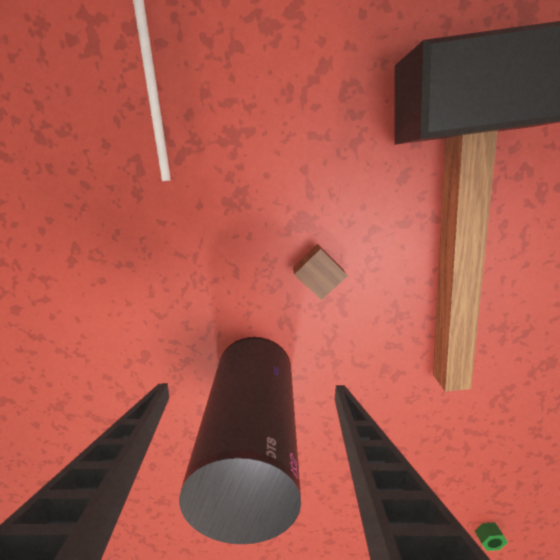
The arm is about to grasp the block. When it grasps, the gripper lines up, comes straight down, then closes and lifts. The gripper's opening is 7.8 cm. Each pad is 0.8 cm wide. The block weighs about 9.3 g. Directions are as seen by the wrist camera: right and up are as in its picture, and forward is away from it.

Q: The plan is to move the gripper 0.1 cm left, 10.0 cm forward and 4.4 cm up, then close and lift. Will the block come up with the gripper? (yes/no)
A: no
